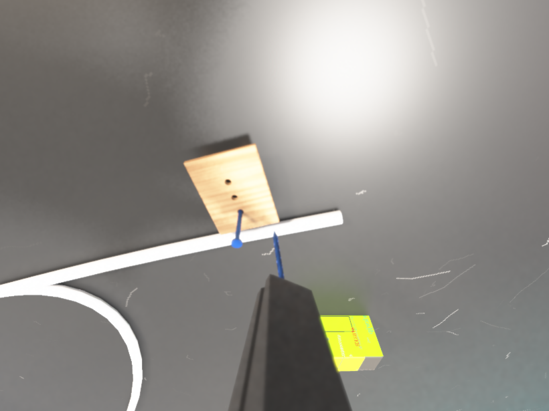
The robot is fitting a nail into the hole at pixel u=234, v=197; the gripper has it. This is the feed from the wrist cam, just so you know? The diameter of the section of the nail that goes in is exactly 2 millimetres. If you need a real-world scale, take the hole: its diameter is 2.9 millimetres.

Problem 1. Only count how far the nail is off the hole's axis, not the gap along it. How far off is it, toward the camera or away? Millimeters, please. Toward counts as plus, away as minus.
-8 mm
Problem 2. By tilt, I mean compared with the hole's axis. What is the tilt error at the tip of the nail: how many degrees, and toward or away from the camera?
10° toward the camera
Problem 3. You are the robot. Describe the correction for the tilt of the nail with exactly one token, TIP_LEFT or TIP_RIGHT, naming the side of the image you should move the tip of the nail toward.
TIP_RIGHT
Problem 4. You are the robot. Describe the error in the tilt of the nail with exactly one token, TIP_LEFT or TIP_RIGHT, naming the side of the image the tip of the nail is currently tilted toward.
TIP_LEFT
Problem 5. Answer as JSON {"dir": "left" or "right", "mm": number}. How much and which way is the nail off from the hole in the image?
{"dir": "right", "mm": 17}
